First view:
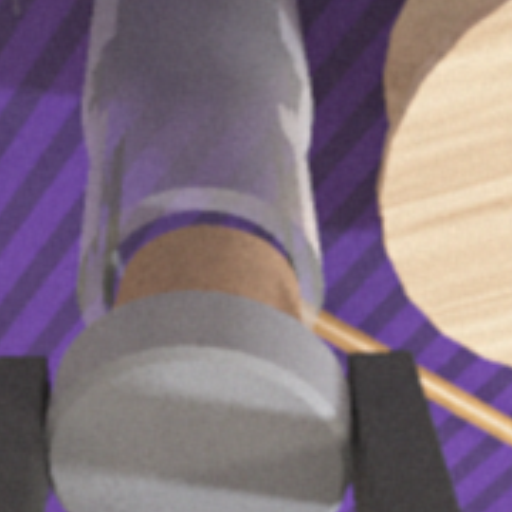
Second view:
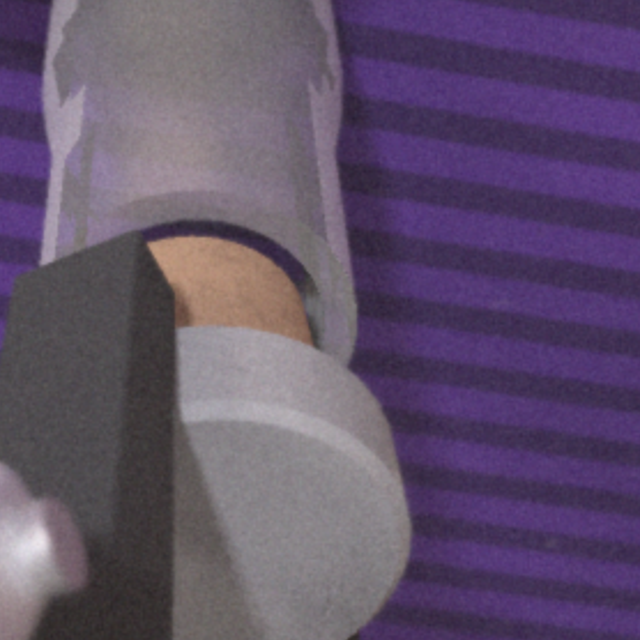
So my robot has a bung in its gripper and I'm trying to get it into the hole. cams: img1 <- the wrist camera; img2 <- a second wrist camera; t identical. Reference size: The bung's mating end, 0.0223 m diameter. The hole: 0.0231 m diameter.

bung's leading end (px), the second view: (187, 333)
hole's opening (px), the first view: (200, 293)
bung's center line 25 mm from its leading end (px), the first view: (197, 451)
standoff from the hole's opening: 2 mm
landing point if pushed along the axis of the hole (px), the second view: (187, 321)
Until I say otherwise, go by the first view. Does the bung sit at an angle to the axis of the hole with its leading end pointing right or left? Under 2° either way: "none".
right
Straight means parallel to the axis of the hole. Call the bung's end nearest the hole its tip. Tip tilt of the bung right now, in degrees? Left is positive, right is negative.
-4°
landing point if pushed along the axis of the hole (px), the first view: (209, 290)
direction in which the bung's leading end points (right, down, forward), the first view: [0.07, -0.64, 0.77]
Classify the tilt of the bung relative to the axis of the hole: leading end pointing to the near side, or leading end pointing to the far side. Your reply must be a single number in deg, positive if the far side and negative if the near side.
-2
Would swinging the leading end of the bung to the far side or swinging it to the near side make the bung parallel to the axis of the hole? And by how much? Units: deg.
far side, 2°
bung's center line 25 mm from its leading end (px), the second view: (206, 535)
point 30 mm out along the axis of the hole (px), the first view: (203, 470)
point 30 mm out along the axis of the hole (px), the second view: (198, 560)
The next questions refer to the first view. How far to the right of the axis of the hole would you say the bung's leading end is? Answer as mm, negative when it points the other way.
1
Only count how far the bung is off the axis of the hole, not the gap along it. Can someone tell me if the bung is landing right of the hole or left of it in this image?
It's landing right of it.
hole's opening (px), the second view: (195, 328)
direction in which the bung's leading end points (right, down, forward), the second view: [-0.05, -0.65, 0.76]
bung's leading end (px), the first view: (209, 299)
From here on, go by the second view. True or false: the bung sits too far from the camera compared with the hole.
False
